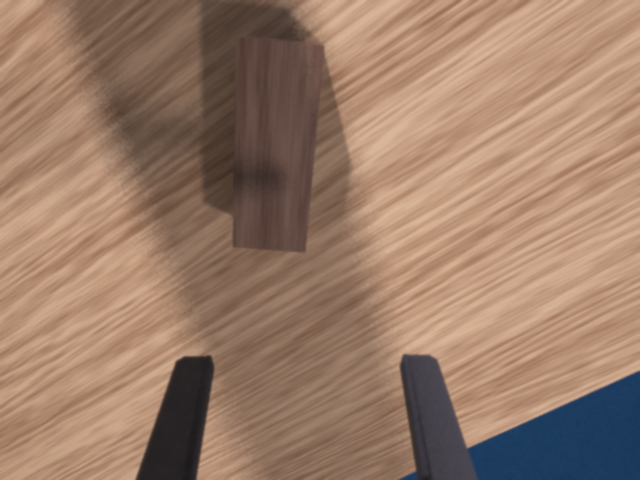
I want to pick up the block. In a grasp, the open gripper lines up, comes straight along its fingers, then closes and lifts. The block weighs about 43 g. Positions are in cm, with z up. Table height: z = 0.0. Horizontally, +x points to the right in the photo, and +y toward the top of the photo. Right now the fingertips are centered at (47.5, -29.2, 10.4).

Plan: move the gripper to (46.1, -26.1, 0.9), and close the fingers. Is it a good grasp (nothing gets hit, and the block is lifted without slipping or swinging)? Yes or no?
Yes

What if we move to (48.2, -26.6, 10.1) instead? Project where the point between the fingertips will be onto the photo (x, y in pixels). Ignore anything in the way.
(334, 266)

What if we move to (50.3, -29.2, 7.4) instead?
(396, 296)
